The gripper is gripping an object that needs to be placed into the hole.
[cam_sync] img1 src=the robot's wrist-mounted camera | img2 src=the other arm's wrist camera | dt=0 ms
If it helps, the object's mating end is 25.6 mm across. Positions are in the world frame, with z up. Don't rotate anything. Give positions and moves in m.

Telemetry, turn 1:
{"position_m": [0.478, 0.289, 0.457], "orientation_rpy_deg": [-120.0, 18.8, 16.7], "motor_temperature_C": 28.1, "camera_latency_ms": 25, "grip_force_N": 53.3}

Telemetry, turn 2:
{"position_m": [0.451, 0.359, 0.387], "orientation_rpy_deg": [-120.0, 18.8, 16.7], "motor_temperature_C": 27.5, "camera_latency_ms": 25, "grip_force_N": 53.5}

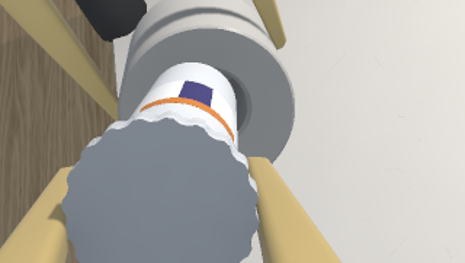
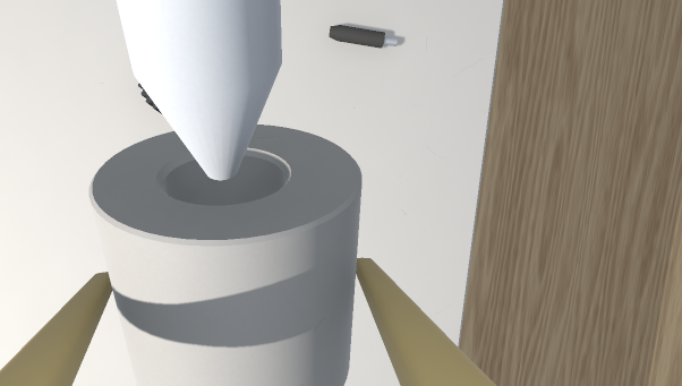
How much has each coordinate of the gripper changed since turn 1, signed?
[-0.027, 0.070, -0.070]

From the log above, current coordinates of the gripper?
[0.451, 0.359, 0.387]

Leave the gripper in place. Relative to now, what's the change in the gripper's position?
[0.000, 0.000, 0.000]

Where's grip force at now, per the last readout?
53.5 N
